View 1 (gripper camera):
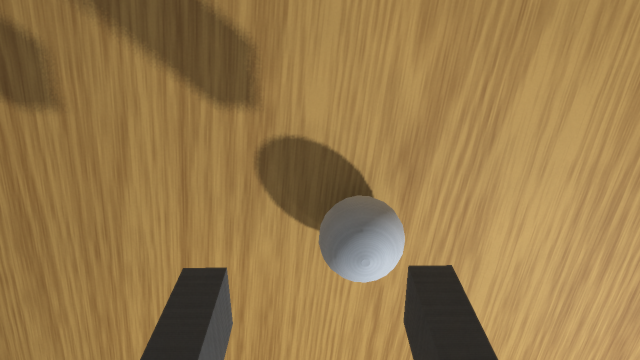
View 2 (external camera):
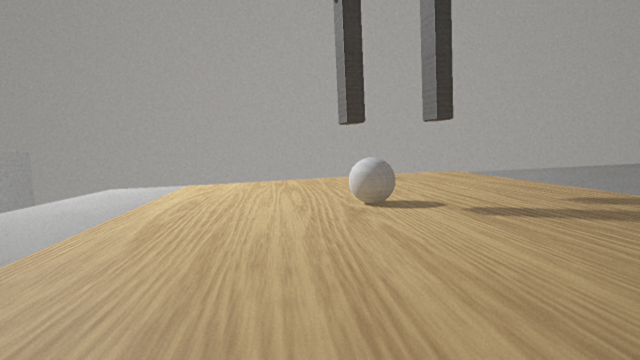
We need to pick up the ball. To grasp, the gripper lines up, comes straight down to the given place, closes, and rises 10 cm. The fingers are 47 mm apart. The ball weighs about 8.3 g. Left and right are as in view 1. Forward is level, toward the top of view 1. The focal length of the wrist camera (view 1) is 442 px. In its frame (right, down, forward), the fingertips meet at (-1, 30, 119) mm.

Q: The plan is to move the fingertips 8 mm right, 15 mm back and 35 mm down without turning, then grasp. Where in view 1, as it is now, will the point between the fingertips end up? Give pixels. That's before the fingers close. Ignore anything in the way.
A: (340, 264)

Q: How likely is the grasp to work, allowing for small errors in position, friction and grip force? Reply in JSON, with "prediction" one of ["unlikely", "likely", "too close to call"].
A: {"prediction": "likely"}

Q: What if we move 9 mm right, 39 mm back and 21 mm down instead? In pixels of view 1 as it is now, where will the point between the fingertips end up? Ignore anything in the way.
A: (344, 345)

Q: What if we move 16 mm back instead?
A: (316, 338)
